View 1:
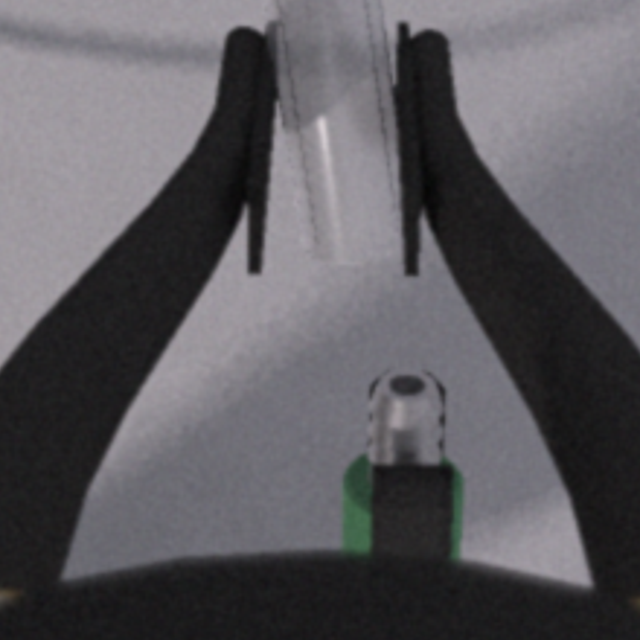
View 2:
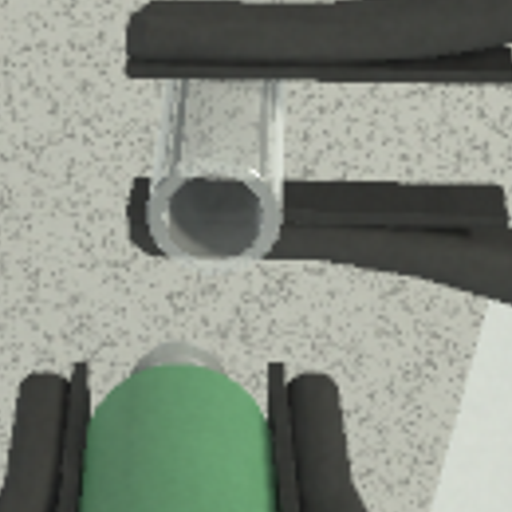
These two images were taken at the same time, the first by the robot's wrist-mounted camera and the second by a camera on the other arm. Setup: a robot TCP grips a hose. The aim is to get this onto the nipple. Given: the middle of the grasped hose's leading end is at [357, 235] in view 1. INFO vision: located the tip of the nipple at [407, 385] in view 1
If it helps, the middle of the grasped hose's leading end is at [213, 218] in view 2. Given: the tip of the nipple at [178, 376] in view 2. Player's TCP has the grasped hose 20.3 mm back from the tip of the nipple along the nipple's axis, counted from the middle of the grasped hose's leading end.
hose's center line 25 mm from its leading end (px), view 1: [325, 20]
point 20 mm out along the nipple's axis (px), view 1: [412, 225]
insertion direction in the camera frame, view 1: [-0.02, 0.94, 0.35]
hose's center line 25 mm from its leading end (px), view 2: [224, 91]
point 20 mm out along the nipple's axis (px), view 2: [178, 282]
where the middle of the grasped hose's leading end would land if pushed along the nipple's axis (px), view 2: [217, 308]
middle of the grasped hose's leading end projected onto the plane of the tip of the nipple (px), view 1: [353, 400]

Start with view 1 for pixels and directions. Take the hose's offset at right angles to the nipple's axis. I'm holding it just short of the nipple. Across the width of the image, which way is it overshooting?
To the left.

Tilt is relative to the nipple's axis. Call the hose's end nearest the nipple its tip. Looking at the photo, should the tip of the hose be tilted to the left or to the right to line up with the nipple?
To the left.

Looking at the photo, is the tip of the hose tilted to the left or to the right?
To the right.

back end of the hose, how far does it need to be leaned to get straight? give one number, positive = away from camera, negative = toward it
+4°

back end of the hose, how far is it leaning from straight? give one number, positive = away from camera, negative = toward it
-4°

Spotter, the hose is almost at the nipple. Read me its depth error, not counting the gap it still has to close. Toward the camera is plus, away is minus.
+3.3 mm
